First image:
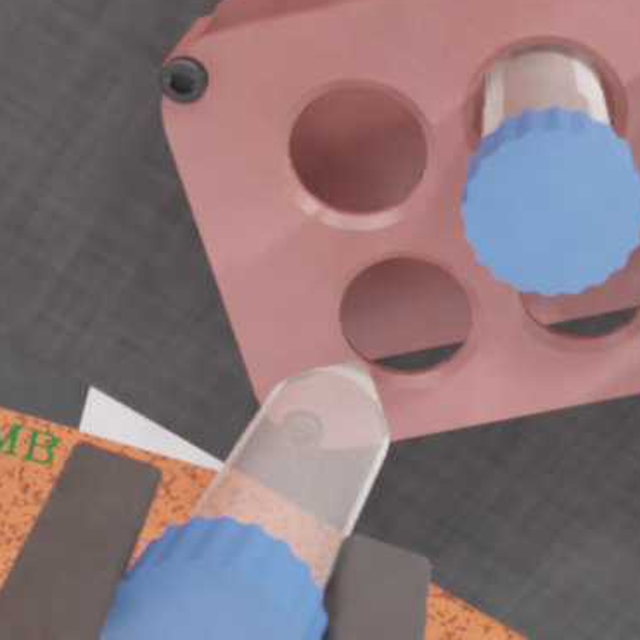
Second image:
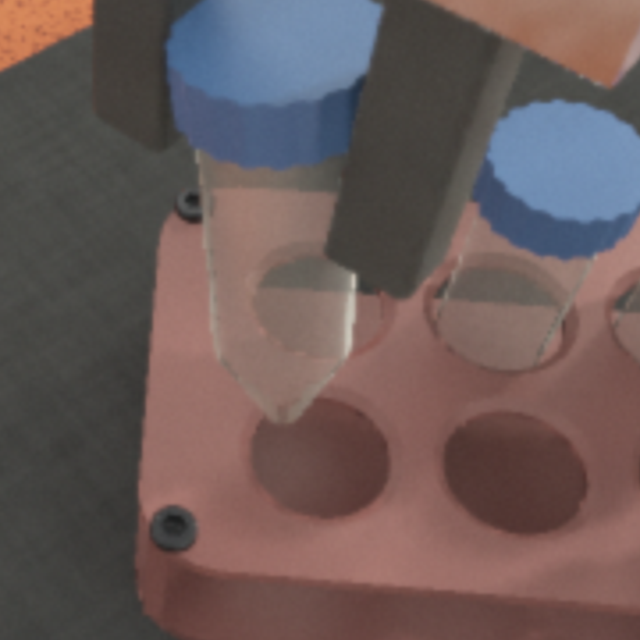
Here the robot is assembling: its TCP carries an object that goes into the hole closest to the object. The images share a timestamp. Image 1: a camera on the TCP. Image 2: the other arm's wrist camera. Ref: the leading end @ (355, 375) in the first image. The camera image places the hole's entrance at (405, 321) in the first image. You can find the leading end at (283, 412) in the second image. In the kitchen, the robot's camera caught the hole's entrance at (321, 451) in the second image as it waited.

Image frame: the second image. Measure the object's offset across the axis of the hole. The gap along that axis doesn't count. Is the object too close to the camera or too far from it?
Too close
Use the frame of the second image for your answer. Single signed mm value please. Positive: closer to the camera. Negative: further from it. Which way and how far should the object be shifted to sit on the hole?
-3
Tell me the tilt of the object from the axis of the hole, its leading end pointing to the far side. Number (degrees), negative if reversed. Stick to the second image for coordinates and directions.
-4.0
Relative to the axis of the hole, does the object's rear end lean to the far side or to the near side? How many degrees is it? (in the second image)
far side, 4.0 deg
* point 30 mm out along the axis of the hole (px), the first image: (390, 430)
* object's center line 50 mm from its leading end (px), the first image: (242, 579)
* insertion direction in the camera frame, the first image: [0.02, -0.35, 0.94]
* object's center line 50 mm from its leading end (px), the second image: (278, 133)
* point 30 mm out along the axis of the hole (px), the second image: (357, 335)
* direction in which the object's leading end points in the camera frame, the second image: [0.15, 0.63, 0.77]
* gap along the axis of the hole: 12 mm
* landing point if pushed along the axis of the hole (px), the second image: (273, 453)
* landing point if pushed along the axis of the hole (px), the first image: (362, 335)
